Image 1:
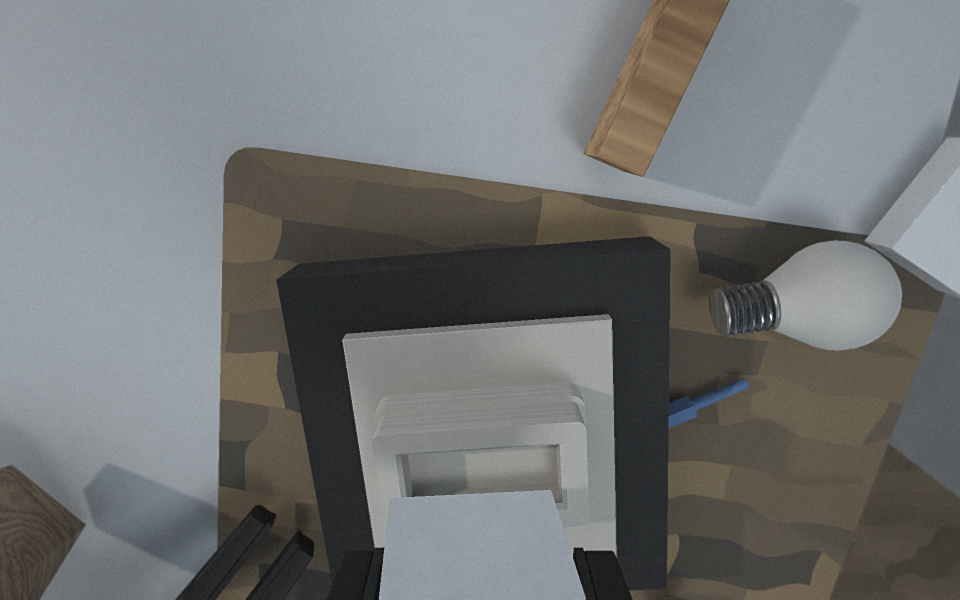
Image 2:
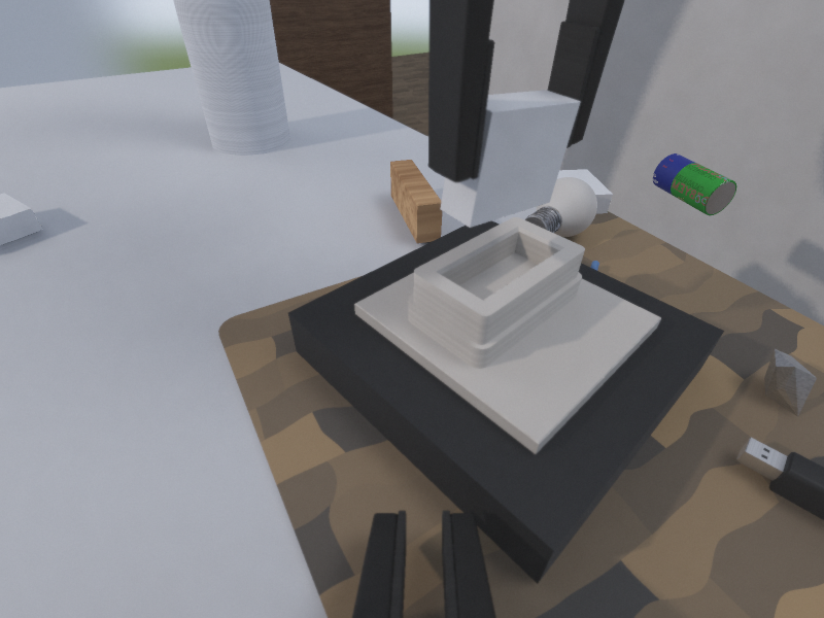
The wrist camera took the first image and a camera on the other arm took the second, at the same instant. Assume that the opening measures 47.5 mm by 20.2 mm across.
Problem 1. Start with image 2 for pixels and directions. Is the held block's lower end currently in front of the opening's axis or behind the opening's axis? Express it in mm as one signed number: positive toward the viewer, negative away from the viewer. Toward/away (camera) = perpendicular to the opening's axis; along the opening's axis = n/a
0

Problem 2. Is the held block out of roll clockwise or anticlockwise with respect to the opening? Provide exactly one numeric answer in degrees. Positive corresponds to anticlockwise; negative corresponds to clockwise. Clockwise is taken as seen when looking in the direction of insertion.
-4.7

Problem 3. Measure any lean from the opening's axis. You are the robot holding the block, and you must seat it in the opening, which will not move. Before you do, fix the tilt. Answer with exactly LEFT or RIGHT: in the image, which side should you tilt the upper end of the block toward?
LEFT

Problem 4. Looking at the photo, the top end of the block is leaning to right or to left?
right

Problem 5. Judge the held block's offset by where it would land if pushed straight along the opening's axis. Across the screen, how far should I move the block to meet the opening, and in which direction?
5 mm to the right

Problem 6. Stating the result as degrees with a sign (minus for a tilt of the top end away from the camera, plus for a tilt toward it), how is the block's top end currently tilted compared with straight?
-2.8°
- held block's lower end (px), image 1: [471, 516]
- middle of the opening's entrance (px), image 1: [482, 482]
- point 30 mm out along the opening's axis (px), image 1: [482, 552]
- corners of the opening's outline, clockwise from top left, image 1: [400, 457], [560, 446], [563, 505], [408, 515]
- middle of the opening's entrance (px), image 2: [503, 259]
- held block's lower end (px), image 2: [497, 206]
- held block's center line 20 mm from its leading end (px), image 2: [510, 149]
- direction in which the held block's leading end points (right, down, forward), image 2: [-0.11, 0.78, 0.61]
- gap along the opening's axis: 21 mm
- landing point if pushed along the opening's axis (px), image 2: [490, 257]
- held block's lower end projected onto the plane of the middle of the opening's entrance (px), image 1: [472, 470]
